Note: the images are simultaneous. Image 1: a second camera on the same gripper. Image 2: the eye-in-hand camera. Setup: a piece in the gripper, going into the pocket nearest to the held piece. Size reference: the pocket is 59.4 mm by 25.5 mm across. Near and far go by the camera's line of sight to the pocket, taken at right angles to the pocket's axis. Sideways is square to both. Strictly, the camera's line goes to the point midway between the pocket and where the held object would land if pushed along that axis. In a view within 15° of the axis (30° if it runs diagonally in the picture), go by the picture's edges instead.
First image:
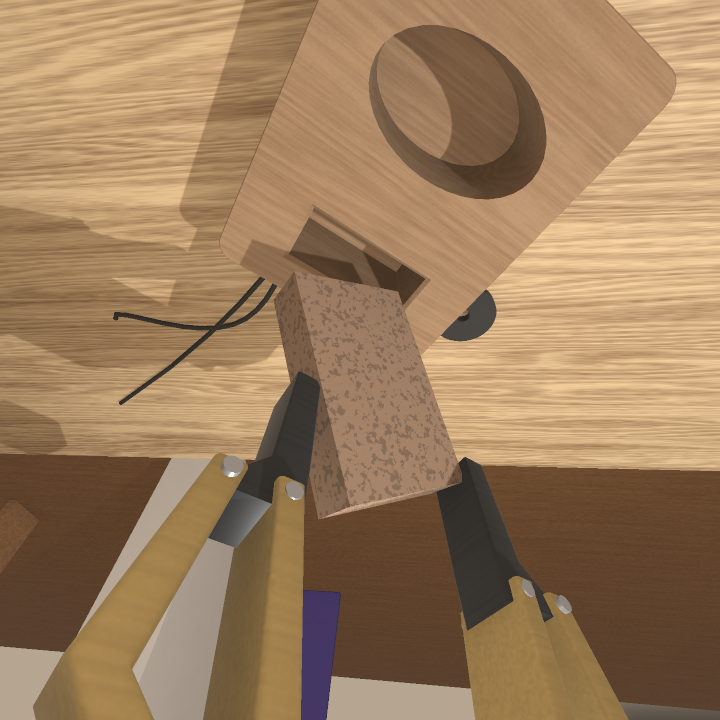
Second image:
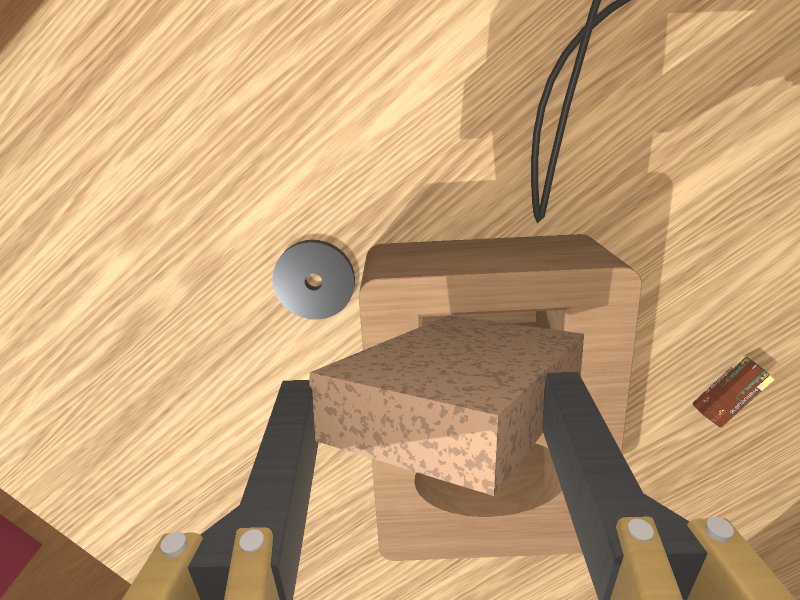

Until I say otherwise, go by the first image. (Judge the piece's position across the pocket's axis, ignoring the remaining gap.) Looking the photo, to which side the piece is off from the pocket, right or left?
Left
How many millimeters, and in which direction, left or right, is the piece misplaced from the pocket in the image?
5.2 mm, left
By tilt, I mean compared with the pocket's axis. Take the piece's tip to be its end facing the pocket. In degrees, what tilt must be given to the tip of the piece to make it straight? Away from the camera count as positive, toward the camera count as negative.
+22.3°
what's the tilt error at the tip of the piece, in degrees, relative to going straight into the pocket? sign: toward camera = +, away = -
+22.3°
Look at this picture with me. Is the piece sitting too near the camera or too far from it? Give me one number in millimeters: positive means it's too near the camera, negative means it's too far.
-4.9 mm
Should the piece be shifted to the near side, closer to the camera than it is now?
Yes
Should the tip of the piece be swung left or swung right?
It should be swung right.
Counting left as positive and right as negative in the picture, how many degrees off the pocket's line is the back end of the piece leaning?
-24.3°
